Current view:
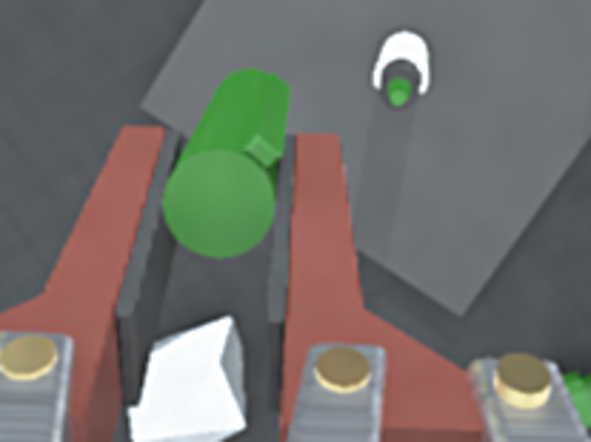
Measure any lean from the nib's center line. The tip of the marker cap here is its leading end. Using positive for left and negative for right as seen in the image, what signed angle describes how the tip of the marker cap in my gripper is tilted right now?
7°

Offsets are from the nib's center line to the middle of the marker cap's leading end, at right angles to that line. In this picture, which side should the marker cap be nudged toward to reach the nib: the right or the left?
It should be nudged toward the right.

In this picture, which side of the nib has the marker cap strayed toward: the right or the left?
It has strayed toward the left.

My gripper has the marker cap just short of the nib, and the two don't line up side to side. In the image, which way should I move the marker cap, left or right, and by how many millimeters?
Right, 24 mm

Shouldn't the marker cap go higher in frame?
No

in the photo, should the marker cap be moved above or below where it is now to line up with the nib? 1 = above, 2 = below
2

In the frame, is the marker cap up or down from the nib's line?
It's up from the line in the frame.

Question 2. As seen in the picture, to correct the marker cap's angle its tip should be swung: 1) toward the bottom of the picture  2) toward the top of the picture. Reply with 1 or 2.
1
